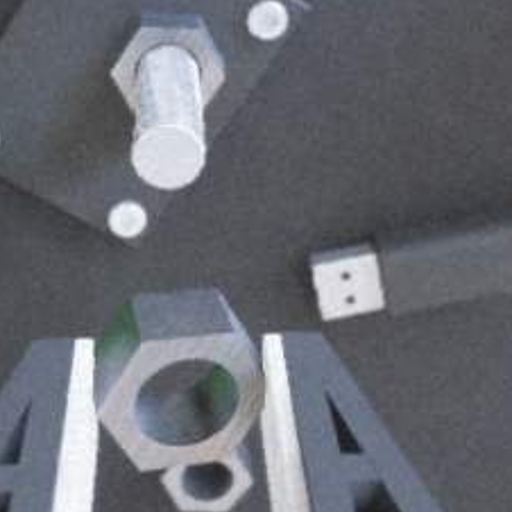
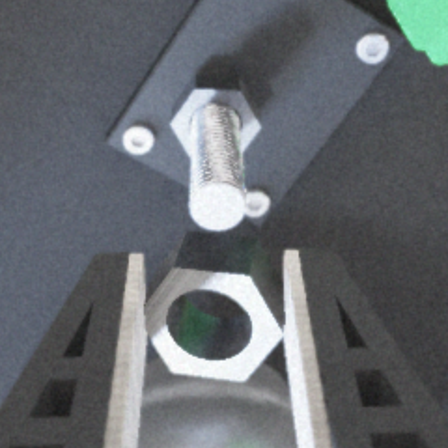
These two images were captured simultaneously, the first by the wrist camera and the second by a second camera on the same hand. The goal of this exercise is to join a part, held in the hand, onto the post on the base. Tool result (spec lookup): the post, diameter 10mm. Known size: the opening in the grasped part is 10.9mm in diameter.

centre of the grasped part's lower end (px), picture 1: [171, 352]
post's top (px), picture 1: [168, 157]
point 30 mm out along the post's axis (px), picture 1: [169, 276]
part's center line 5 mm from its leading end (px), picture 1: [180, 381]
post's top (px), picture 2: [218, 207]
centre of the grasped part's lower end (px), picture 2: [220, 284]
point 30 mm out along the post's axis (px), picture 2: [221, 323]
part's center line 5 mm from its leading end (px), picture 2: [214, 307]
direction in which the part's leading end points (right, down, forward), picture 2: [0.14, -0.38, 0.92]
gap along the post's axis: 32 mm
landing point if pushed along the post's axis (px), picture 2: [217, 165]
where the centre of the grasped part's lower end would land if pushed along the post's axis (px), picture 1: [170, 212]
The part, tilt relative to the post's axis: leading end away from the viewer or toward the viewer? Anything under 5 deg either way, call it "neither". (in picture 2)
neither
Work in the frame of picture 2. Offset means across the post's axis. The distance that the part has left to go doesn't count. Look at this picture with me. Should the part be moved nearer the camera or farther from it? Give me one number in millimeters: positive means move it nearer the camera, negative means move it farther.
-8 mm
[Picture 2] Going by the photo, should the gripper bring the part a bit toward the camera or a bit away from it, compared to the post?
A bit away from the camera, 8 mm.
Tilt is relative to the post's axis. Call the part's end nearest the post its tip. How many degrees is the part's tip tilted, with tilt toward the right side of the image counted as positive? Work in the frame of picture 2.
11°
